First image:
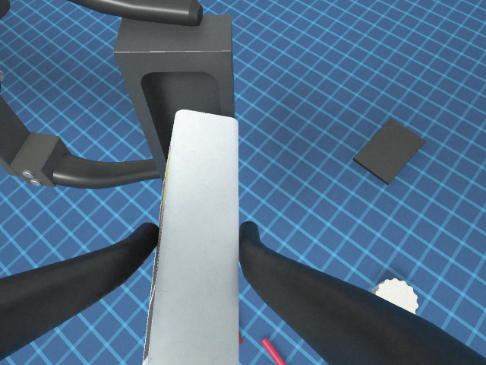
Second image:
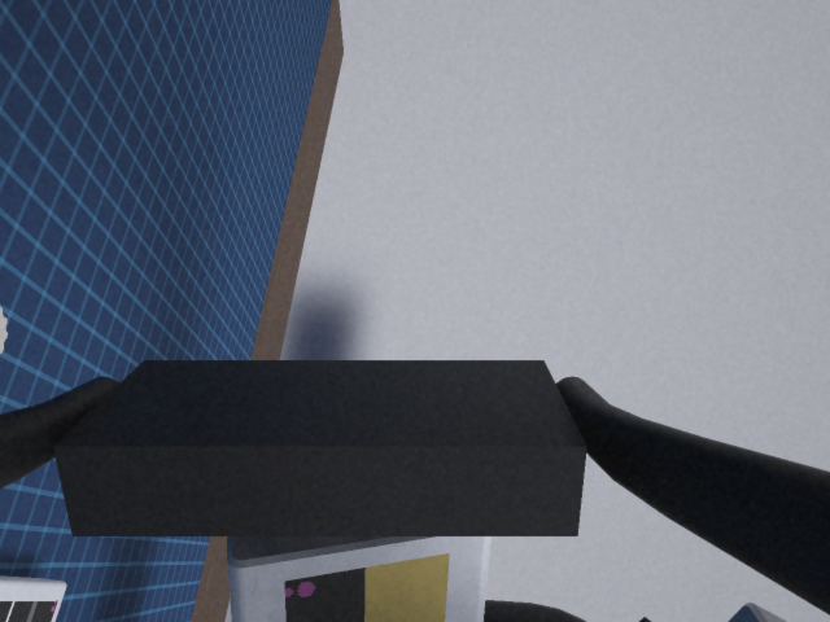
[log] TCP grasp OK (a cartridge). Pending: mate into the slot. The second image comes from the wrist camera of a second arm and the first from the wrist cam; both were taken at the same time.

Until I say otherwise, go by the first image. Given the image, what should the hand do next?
Tilt the cartridge's tail end 2 deg toward the viewer, pivoting on its leading end. Roll it 16 deg anticlockwise, as seen from its tail end. Move the cartridge 2.8 mm to the left. Then slide it straight in.
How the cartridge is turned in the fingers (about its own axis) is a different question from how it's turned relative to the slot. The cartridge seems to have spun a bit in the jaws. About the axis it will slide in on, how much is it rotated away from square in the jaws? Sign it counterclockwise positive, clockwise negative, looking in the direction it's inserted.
-16°
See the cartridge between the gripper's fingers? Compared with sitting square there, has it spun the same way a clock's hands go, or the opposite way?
It has spun the same way as a clock's hands, by 16°.
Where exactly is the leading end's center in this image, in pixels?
(195, 156)
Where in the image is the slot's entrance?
(189, 131)
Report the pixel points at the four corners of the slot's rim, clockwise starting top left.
(136, 72), (217, 71), (226, 172), (170, 173)
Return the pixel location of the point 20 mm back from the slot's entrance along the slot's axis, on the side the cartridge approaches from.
(185, 180)
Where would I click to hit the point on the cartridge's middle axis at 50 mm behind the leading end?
(185, 310)
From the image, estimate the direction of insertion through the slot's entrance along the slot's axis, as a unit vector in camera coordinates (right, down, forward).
[-0.01, -0.85, 0.52]
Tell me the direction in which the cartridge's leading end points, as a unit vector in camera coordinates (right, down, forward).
[-0.01, -0.87, 0.49]
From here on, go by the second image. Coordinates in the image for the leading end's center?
(360, 511)
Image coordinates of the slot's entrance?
(369, 476)
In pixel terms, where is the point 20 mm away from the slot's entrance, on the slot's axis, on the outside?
(371, 566)
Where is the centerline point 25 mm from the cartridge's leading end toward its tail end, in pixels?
(359, 615)
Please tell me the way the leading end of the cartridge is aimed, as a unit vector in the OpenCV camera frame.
[0.04, -0.95, -0.32]
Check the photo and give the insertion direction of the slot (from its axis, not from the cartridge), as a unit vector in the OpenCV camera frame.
[0.00, -0.95, -0.32]
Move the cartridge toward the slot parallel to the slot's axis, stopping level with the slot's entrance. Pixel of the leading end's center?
(359, 468)
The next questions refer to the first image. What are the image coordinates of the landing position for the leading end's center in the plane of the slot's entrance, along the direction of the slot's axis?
(197, 135)
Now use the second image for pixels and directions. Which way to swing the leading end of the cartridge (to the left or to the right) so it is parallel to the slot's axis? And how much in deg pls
Left, 2 deg
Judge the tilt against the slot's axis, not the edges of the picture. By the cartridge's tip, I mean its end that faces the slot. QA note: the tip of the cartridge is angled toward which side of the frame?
Right
